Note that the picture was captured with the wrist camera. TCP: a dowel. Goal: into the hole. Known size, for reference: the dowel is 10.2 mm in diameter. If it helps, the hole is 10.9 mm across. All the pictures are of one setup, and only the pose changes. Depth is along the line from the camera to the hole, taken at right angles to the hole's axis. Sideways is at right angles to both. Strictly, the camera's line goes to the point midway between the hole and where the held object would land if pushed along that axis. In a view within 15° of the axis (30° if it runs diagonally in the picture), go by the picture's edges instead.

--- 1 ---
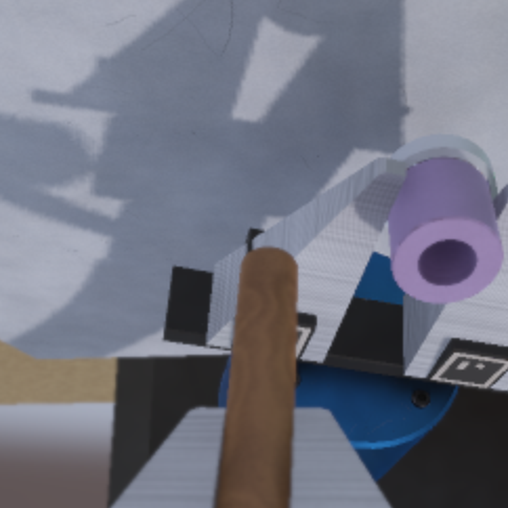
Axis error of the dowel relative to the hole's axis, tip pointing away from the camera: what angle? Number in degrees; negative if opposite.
0
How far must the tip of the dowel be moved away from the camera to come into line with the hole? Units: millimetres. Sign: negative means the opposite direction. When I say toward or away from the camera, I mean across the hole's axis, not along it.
7
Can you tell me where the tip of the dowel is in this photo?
(269, 269)
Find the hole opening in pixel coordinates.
(447, 263)
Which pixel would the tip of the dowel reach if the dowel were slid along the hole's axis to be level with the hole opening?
(271, 243)

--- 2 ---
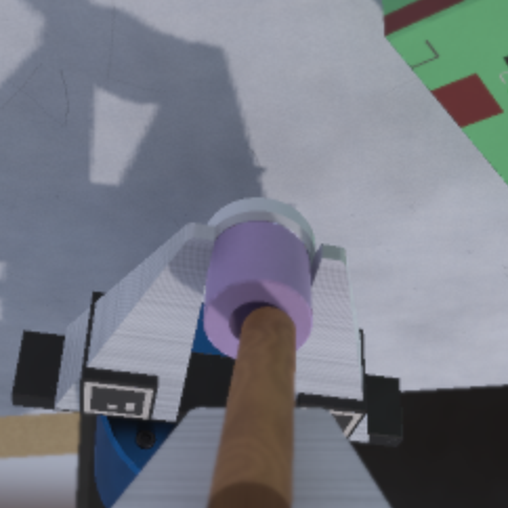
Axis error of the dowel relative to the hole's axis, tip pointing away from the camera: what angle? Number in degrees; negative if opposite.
20
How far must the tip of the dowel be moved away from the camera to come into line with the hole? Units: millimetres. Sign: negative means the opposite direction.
0
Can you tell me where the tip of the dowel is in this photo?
(269, 333)
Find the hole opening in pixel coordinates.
(258, 324)
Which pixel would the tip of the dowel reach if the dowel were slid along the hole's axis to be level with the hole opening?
(268, 325)

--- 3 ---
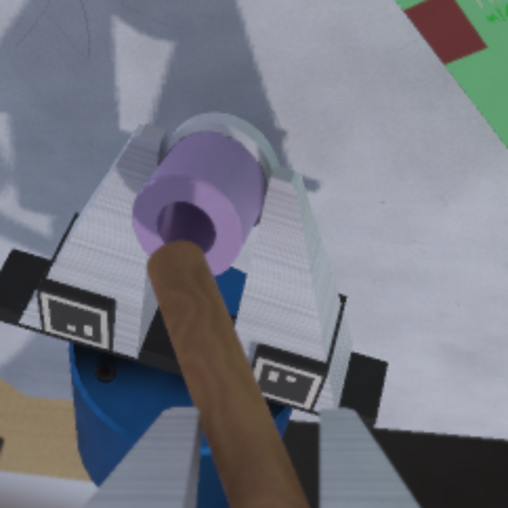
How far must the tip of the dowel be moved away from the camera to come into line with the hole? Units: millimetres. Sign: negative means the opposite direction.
-1
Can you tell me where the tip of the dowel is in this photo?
(175, 263)
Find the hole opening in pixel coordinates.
(186, 229)
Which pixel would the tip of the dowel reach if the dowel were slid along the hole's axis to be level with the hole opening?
(191, 237)

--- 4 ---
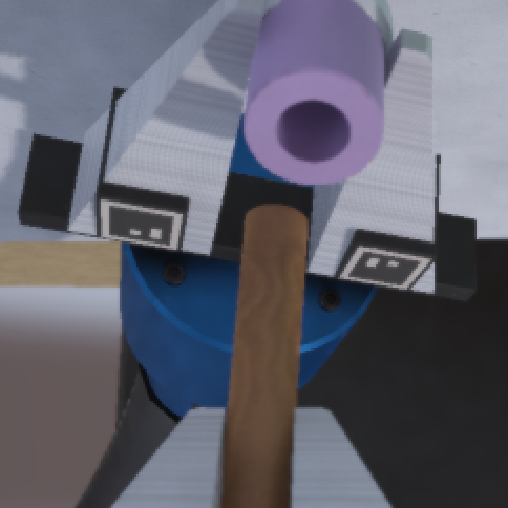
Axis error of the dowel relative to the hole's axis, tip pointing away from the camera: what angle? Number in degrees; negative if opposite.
-14
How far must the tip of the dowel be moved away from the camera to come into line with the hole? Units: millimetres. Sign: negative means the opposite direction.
-17
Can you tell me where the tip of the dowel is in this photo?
(276, 222)
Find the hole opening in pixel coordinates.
(313, 132)
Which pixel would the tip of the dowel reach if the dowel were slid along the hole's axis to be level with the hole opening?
(277, 216)

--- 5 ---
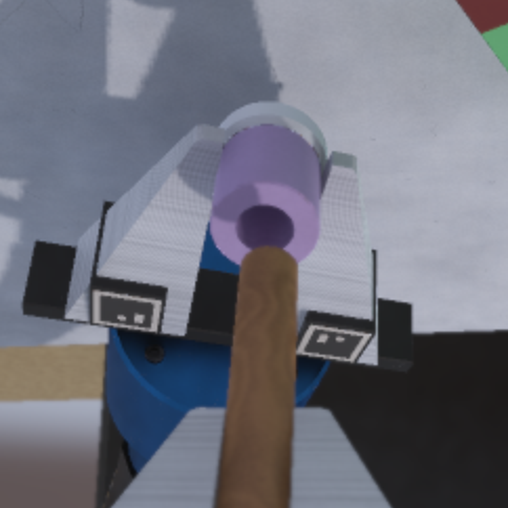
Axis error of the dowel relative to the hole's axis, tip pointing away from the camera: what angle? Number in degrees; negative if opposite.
0
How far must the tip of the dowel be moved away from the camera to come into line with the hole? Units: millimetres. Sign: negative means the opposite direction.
1
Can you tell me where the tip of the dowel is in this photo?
(269, 269)
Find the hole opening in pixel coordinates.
(265, 229)
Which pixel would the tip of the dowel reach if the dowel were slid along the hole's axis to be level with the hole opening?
(271, 227)

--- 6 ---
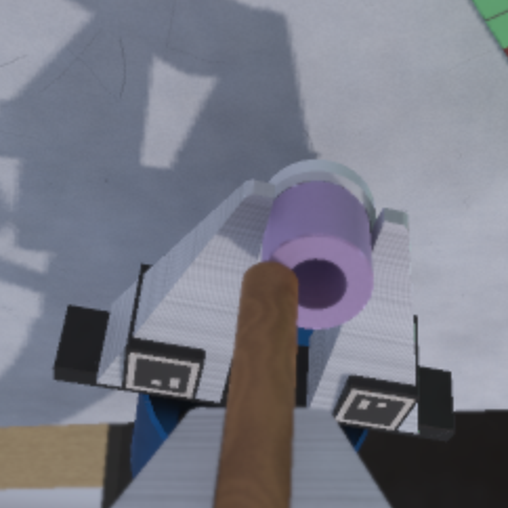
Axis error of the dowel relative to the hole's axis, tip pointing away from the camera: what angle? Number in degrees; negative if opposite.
0
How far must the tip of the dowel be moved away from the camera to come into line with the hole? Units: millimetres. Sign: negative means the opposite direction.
0
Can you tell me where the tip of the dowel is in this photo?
(270, 285)
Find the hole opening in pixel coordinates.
(316, 284)
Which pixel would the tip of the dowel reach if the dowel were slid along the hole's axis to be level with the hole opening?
(270, 284)

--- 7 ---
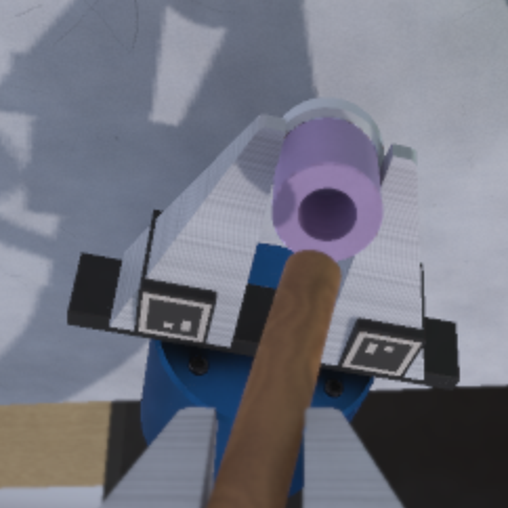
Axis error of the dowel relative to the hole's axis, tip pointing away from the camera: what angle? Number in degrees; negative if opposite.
-5
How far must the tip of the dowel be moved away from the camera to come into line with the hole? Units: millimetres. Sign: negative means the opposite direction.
-4
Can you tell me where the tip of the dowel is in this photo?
(312, 273)
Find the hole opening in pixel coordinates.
(327, 215)
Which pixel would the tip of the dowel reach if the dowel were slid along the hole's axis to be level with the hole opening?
(313, 234)

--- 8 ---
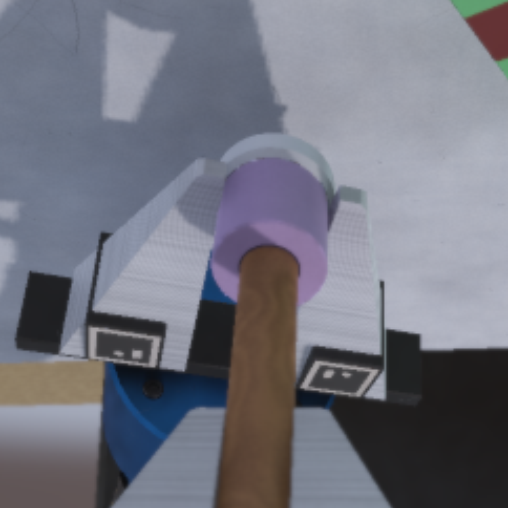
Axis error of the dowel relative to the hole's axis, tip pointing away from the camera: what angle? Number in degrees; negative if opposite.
0
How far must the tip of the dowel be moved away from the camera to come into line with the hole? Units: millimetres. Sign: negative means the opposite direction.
0
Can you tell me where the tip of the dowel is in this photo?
(269, 269)
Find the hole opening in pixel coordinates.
(269, 269)
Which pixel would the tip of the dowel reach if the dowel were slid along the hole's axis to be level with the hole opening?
(269, 269)
